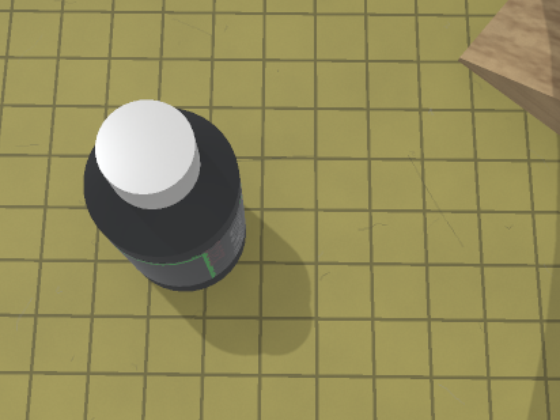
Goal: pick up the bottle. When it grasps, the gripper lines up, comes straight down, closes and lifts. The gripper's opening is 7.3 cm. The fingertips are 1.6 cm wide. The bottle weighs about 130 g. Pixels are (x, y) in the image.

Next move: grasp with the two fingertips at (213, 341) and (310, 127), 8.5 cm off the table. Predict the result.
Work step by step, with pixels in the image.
Way in: clear.
Between the pads: nothing. They close 1.2 cm to the side of it.
Answer: The fingers miss it, and close on air.
